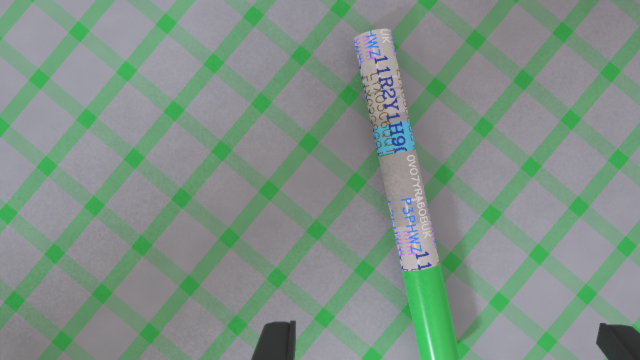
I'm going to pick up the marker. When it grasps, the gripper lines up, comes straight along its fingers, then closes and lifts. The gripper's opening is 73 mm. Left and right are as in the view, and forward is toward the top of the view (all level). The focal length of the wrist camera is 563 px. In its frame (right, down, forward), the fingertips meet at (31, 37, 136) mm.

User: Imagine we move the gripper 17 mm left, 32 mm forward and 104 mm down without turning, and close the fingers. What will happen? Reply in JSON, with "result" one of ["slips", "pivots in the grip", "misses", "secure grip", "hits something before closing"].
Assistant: {"result": "secure grip"}
